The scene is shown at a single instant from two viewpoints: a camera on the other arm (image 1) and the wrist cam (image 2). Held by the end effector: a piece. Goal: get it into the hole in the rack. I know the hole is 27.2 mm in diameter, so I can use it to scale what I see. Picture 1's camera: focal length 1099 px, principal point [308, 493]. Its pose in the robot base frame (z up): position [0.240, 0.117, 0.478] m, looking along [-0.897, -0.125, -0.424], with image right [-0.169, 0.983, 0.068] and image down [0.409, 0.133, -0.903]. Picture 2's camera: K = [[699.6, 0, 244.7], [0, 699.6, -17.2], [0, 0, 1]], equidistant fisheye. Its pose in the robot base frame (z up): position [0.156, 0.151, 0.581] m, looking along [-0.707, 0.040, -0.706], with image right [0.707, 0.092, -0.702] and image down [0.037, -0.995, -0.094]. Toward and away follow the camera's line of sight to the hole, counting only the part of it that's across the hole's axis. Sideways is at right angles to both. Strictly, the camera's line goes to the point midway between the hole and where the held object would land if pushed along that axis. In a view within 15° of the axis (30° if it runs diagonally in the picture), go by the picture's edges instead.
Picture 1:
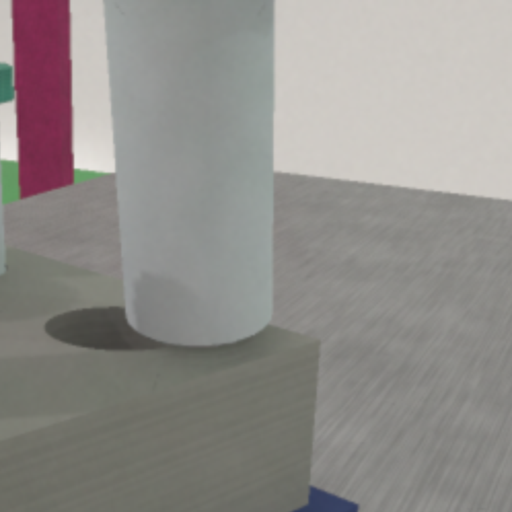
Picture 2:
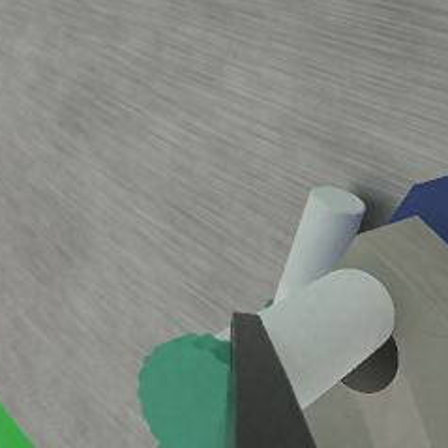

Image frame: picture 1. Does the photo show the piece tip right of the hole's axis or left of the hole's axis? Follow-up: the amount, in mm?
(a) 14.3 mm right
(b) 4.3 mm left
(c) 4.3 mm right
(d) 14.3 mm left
a
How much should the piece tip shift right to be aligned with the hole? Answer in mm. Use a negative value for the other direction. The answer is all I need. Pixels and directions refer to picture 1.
-14.3
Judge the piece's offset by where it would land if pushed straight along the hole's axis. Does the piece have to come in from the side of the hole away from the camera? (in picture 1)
No
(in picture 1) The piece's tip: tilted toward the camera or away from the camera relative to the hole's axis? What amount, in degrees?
away, 9°
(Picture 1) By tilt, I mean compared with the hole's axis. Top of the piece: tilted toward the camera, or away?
Toward
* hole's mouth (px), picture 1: [120, 327]
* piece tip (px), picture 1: [199, 317]
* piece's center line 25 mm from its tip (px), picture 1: [195, 182]
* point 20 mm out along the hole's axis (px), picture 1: [119, 217]
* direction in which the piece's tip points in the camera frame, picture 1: [-0.03, 0.82, 0.57]
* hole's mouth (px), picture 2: [359, 352]
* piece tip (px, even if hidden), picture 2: [354, 310]
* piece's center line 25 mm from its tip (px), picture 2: [310, 340]
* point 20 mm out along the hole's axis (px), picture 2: [317, 373]
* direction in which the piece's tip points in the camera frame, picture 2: [0.58, 0.07, 0.81]
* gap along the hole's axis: 2.9 mm
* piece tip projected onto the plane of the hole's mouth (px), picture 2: [360, 307]
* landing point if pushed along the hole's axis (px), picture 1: [199, 333]
